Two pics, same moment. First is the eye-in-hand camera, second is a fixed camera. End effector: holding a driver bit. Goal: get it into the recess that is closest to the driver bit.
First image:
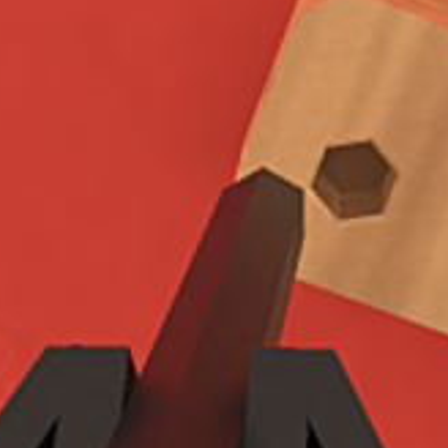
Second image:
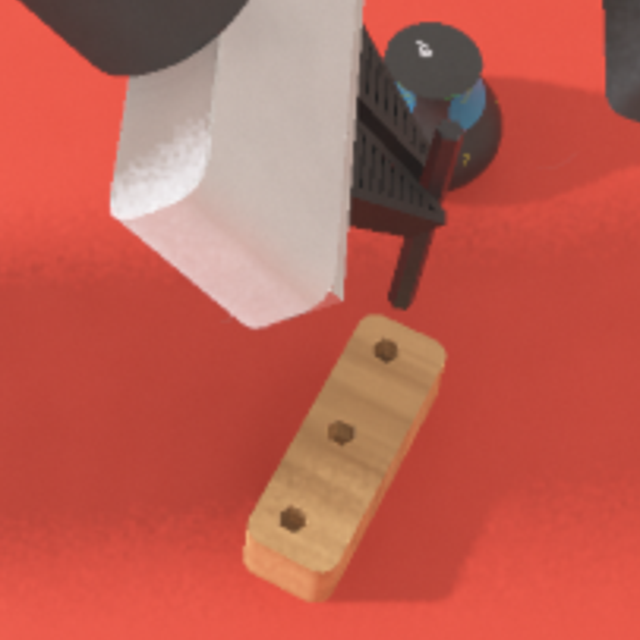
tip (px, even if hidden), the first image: (264, 210)
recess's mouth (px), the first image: (354, 182)
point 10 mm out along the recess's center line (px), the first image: (353, 217)
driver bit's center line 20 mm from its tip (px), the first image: (240, 282)
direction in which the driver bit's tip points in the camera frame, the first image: [-0.01, -0.30, 0.96]
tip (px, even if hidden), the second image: (400, 300)
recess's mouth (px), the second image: (386, 349)
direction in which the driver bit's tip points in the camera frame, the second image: [-0.03, 0.67, 0.74]
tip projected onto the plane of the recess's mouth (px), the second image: (394, 329)
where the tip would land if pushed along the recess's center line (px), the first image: (274, 160)
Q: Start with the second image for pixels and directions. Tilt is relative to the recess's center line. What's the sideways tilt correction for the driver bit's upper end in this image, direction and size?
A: Left, 3°
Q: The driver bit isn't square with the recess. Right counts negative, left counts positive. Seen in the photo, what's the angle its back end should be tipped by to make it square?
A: 3°
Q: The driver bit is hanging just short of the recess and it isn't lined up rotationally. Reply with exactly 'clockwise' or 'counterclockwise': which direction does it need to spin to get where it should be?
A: clockwise
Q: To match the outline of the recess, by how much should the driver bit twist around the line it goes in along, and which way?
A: Clockwise, 22°.
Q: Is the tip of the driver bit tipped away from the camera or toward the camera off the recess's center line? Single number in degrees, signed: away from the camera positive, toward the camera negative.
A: -2
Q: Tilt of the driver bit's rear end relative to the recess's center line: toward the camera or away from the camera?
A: away
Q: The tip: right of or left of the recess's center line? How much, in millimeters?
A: 1.1 mm right
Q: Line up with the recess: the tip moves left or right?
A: left
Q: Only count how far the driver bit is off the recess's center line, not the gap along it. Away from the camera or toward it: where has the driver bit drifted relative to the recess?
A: Away from it
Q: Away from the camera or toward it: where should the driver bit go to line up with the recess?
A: Toward it
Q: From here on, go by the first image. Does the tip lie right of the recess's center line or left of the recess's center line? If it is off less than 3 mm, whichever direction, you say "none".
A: left
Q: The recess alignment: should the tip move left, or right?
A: right
